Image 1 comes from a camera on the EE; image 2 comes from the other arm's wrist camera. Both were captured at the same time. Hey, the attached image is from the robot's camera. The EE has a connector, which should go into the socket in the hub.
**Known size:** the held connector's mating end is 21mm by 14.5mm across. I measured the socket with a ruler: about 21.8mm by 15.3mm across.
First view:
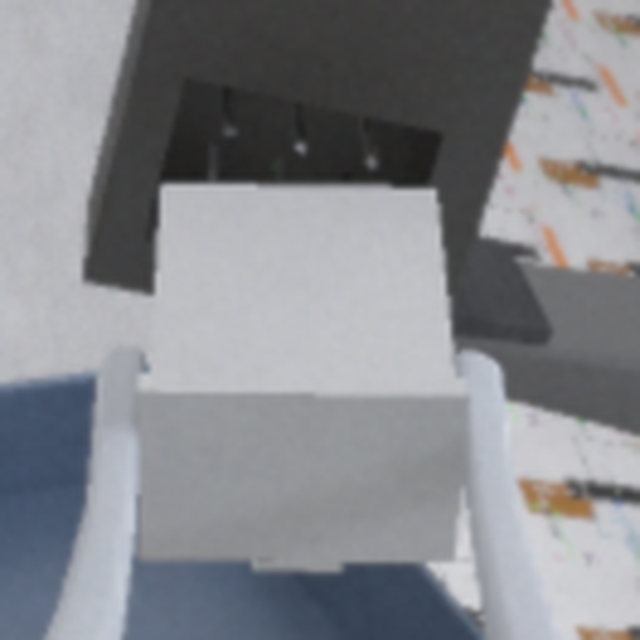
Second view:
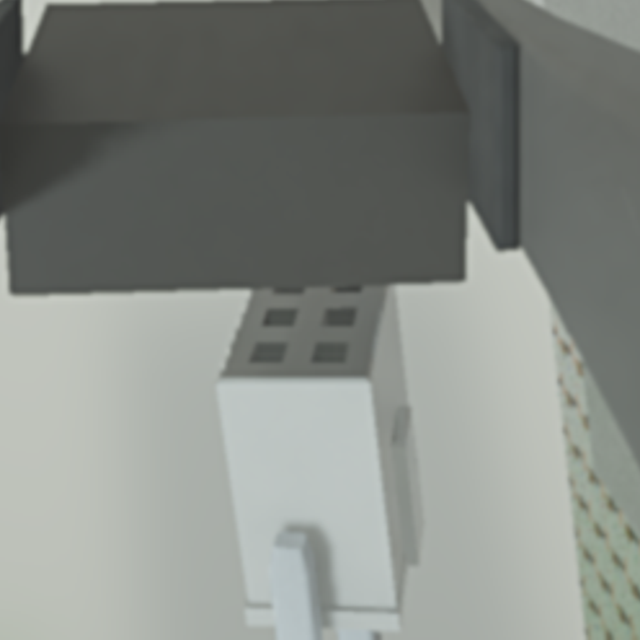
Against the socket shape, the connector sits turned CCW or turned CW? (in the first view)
CCW
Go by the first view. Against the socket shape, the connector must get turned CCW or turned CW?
CW
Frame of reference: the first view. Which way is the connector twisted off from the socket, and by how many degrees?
Counterclockwise, 12.7°
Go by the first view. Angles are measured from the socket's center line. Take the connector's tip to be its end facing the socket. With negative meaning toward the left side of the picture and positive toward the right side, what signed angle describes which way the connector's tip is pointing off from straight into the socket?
+2.0°
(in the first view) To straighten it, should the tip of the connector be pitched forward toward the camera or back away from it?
The tip should be pitched back away from the camera.
